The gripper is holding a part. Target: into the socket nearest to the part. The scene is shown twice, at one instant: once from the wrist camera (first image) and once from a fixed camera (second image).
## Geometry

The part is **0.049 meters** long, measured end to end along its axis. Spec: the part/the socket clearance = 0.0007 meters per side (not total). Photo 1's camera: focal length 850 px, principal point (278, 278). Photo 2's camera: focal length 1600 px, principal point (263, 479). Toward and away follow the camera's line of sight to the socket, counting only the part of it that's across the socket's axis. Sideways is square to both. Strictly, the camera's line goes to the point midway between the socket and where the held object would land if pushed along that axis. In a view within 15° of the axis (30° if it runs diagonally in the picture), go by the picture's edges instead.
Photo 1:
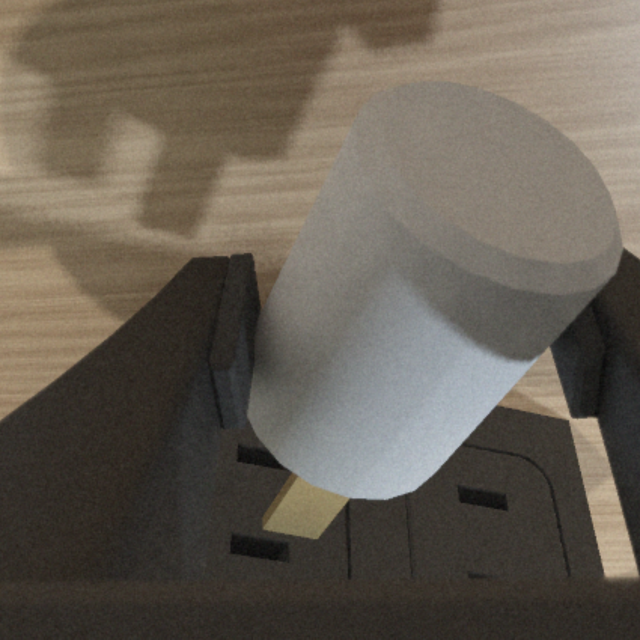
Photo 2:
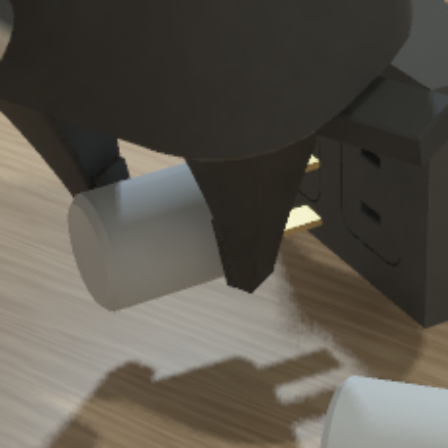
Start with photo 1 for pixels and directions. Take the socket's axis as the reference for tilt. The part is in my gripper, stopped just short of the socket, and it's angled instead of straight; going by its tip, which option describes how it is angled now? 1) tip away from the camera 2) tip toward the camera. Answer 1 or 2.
2
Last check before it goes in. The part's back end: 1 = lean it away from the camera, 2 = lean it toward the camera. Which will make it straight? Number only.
2
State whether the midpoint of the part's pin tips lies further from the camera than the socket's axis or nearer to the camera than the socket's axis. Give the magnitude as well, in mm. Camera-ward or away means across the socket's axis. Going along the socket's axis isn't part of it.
3.6 mm nearer
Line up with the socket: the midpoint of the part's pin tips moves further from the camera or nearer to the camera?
Further
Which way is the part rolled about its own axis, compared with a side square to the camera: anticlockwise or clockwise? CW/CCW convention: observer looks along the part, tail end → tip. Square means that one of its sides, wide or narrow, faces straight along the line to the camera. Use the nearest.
Anticlockwise
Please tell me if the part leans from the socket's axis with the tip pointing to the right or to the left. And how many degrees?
1° left
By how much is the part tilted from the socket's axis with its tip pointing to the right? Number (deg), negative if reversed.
-1
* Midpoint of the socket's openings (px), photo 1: (262, 500)
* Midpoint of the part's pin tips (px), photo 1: (290, 478)
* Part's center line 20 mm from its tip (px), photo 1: (356, 379)
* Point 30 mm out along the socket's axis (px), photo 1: (342, 370)
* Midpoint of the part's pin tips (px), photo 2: (314, 186)
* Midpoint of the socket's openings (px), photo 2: (370, 185)
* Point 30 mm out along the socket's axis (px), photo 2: (240, 225)
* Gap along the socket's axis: 13.3 mm
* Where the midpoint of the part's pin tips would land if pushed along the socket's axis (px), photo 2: (371, 169)
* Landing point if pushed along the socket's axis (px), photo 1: (258, 528)
